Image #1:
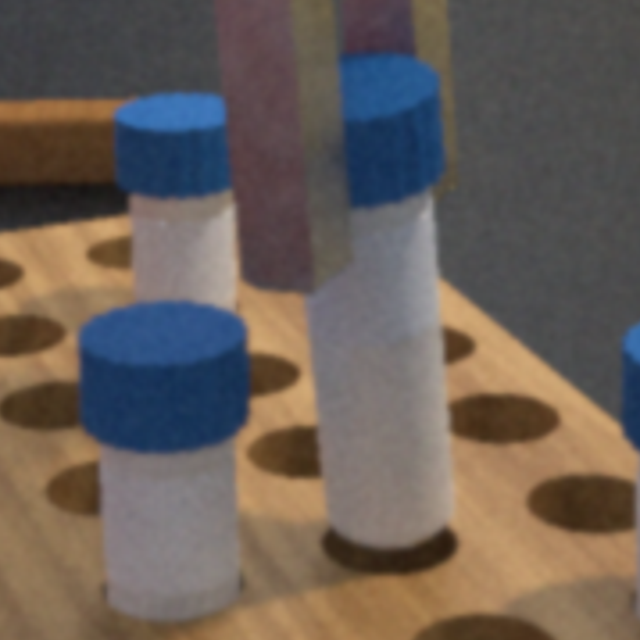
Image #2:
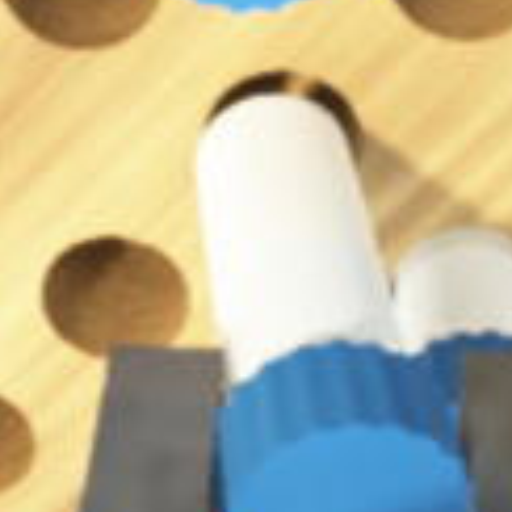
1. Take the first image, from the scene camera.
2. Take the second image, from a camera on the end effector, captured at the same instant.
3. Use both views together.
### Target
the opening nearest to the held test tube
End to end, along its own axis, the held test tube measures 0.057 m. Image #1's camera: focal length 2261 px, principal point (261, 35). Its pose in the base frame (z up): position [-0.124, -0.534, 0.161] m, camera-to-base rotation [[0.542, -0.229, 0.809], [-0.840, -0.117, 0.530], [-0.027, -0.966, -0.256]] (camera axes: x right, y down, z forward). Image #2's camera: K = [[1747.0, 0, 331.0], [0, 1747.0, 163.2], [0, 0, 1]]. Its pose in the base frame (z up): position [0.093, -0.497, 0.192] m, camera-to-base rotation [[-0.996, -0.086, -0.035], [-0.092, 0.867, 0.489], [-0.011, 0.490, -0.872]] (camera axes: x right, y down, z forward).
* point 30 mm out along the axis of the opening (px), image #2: (271, 301)
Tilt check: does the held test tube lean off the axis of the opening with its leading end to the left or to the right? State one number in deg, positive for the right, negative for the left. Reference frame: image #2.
-8
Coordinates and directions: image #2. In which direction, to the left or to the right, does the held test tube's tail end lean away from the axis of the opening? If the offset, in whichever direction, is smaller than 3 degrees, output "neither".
right
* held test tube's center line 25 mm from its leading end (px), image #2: (300, 291)
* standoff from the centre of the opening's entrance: 3.2 mm
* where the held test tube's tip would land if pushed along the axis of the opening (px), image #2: (273, 143)
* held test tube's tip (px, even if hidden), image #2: (272, 158)
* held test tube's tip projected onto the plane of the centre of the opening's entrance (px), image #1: (391, 538)
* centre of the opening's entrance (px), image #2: (282, 141)
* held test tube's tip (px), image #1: (391, 514)
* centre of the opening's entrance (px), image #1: (389, 542)
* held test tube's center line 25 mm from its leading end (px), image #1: (374, 334)
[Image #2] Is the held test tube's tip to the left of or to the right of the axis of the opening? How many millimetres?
1.0 mm left
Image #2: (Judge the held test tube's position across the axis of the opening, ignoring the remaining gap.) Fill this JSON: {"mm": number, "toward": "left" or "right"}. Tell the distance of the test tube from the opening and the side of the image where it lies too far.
{"mm": 1.0, "toward": "left"}
